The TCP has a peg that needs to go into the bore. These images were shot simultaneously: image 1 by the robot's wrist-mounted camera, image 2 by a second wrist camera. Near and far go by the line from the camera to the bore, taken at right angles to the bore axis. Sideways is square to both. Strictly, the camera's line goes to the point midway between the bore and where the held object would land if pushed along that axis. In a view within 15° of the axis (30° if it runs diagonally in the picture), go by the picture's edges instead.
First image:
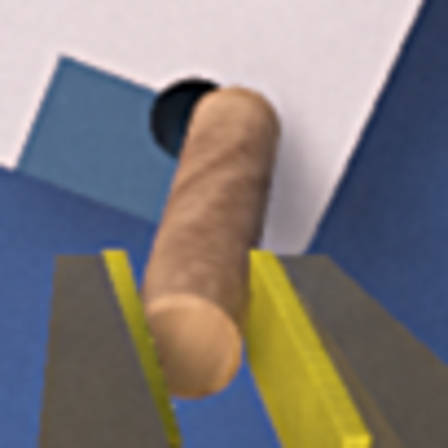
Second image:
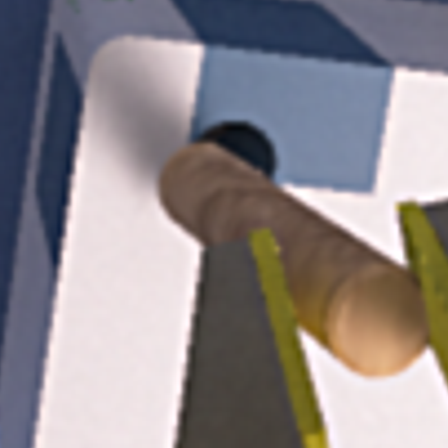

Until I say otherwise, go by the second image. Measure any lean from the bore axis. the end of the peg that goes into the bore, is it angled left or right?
left
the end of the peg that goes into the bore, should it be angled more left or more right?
right
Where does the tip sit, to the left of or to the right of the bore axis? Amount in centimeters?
Left, 0.35 cm
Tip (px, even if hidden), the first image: [237, 125]
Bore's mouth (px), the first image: [194, 120]
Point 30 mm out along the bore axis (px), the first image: [212, 250]
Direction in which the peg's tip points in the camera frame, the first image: [0.24, -0.30, 0.92]
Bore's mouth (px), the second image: [232, 164]
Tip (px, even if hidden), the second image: [197, 185]
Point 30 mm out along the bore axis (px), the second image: [304, 281]
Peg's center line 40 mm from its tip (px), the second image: [372, 314]
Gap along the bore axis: 0.23 cm
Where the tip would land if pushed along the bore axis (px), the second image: [193, 177]
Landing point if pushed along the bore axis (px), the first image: [235, 117]
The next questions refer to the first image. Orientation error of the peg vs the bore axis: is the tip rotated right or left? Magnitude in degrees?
Right, 9 degrees
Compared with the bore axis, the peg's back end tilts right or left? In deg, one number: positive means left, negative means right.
+9
